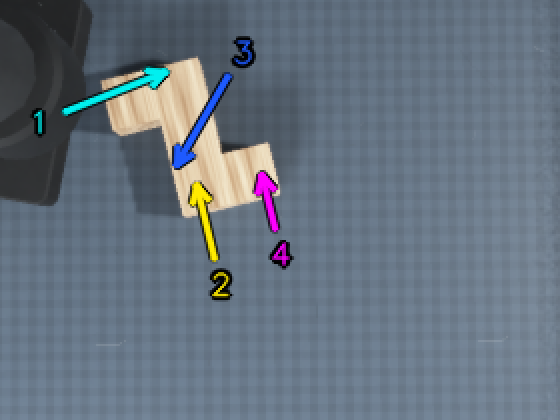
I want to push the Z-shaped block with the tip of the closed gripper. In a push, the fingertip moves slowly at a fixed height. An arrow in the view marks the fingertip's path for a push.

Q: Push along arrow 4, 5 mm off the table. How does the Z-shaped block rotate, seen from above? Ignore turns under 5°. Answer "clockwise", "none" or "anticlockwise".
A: anticlockwise
